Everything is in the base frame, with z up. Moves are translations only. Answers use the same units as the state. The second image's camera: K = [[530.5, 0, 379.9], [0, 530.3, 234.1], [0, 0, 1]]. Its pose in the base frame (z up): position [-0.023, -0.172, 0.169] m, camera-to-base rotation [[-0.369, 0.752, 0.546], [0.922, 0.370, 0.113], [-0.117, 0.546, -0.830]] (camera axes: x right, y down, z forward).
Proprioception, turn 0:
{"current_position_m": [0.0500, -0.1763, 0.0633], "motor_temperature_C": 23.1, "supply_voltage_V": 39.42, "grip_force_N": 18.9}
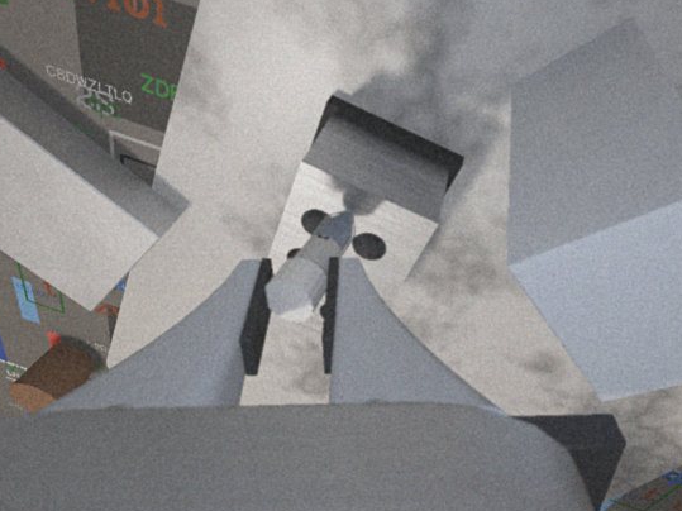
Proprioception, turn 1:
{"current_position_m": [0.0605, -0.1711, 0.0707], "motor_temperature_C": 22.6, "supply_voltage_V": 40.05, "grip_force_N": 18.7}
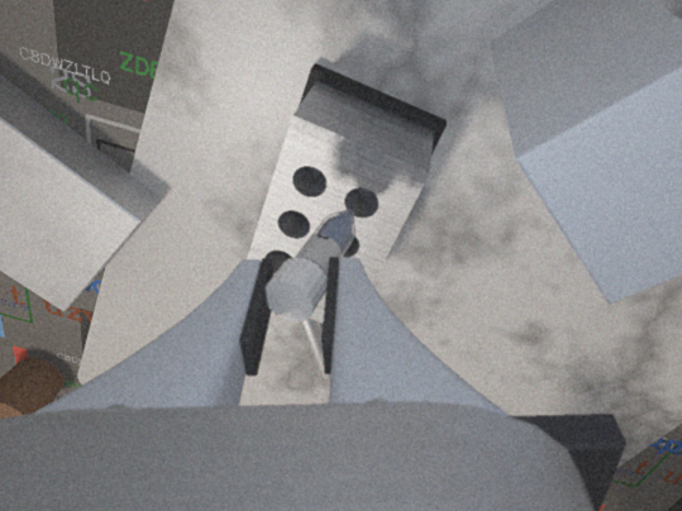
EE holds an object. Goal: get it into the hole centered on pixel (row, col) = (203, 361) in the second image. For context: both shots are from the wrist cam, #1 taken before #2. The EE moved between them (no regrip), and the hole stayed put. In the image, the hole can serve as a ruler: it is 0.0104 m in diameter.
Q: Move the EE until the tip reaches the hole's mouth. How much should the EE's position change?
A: [0.0007, 0.0024, -0.0083]
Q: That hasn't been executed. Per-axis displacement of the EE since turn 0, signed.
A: [0.0105, 0.0052, 0.0074]
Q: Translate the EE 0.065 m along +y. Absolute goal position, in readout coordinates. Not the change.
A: [0.0605, -0.1061, 0.0707]
